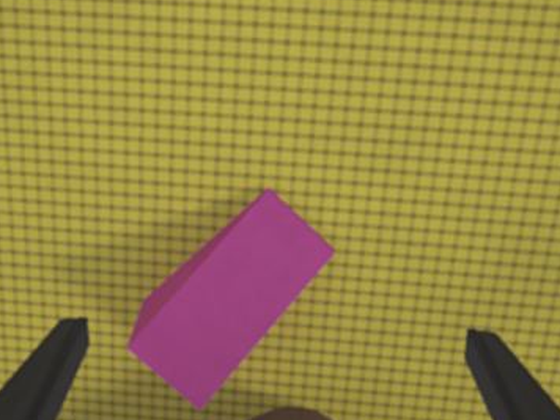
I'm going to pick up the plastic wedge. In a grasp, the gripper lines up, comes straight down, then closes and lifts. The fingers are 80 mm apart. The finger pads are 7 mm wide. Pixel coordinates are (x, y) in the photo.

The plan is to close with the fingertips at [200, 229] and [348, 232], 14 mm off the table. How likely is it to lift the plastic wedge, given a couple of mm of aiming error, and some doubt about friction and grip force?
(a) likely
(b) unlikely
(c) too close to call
b
